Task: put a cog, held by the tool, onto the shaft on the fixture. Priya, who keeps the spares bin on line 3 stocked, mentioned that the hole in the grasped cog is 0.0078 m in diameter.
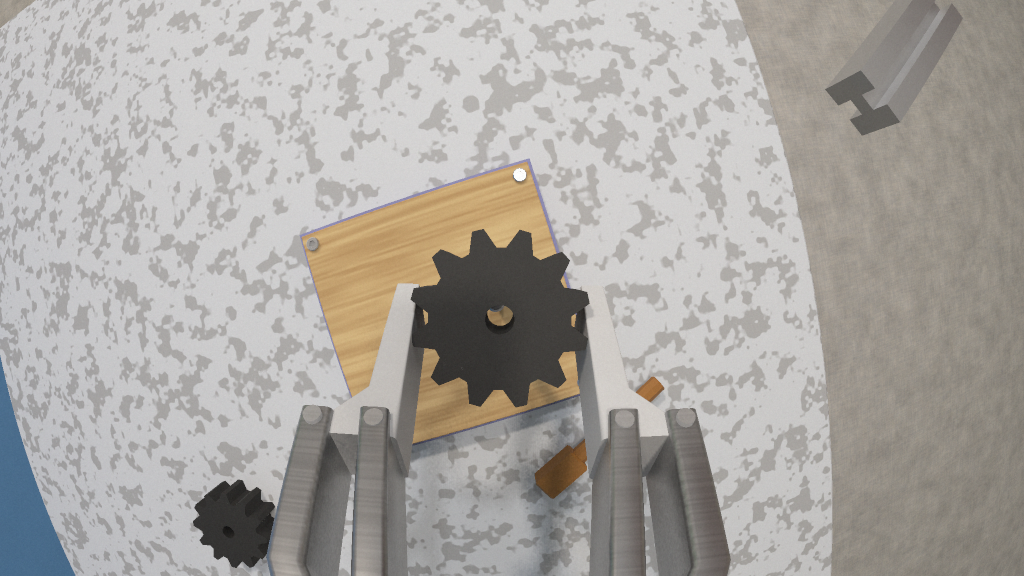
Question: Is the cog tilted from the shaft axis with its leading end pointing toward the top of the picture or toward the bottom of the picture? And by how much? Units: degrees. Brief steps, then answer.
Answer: Leading end at (500, 313)
20 mm back along its center line: (499, 319)
If it were straight, that would be at (500, 319)
The difference has a component of 0.2 px toward the top of the picture
At about 3.75 px/mm, that's 0.2 / 3.75 = 0.1 mm
Its back end leans asin(0.1 / 20) = 0° that way
=> 0 degrees
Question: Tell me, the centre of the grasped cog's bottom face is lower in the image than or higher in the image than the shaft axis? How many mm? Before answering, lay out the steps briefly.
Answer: Leading end at (500, 313), shaft at (495, 302)
Gap along the axis ≈ 13.0 mm
Pushed straight on, it lands at (500, 309)
Its miss has a component of 7.1 px toward the bottom of the picture
Scale that way ≈ 3.03 px/mm
Offset = 7.1 / 3.03 = 2.3 mm
=> lower, 2.3 mm
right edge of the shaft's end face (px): (503, 302)
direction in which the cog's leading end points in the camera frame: [-0.02, -0.03, 1.00]
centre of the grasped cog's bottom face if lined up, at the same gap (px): (495, 305)
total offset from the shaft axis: 2.8 mm
